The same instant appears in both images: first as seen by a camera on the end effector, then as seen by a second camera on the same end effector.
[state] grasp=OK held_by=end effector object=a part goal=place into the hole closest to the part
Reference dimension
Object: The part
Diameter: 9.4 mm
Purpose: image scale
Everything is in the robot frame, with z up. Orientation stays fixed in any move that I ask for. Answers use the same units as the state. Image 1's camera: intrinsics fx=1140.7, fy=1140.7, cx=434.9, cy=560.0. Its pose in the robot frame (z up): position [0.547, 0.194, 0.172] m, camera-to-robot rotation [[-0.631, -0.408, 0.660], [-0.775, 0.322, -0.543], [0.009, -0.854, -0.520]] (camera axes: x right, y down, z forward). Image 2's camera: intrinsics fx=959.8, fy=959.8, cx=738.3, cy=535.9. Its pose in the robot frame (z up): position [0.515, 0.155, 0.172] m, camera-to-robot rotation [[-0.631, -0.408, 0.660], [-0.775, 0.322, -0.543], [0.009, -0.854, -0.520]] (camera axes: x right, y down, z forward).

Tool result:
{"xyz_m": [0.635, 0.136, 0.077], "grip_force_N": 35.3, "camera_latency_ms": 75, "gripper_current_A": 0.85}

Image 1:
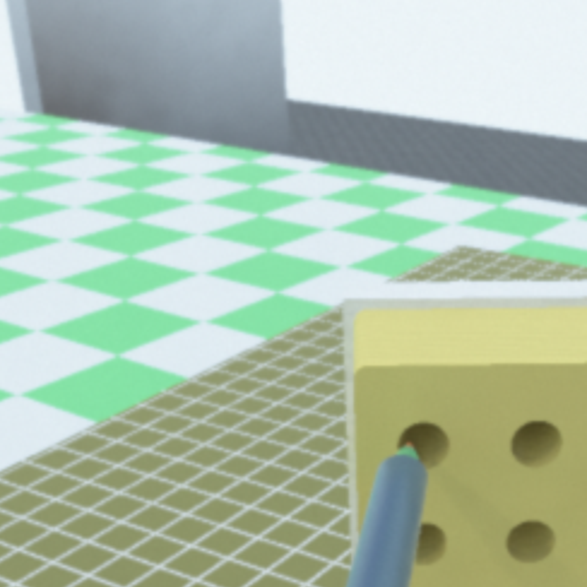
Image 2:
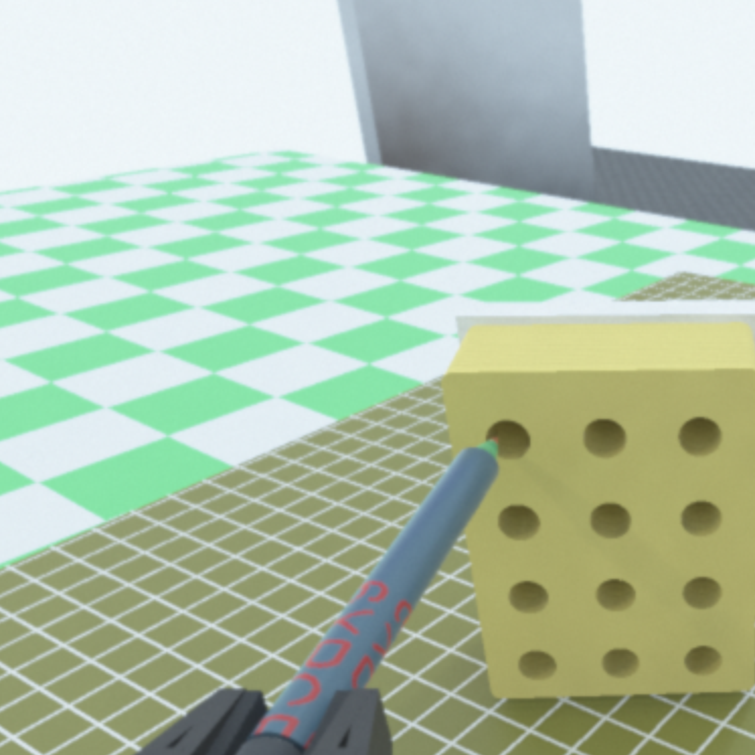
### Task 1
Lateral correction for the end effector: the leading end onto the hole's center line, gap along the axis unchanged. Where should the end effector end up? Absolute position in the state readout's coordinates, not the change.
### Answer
[0.633, 0.134, 0.077]
